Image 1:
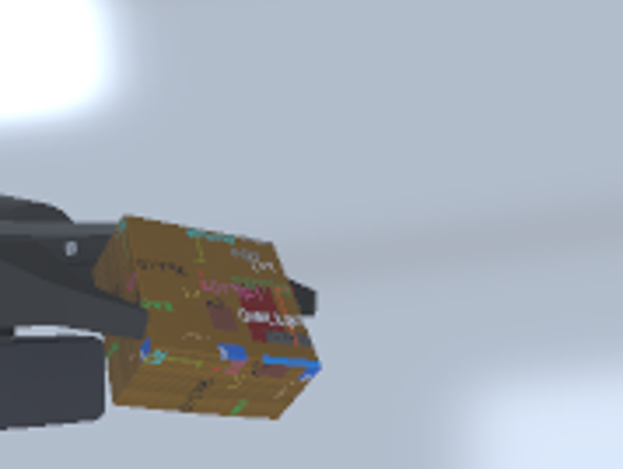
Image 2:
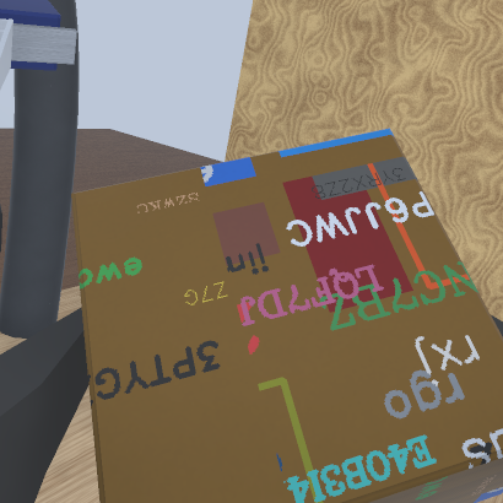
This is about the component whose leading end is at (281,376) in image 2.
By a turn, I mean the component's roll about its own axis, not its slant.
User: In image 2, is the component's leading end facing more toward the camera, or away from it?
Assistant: Away
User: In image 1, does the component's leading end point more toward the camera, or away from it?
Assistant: Toward
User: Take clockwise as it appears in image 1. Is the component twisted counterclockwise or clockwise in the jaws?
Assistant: Clockwise
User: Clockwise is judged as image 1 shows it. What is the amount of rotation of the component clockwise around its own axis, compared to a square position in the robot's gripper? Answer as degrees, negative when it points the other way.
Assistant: 17
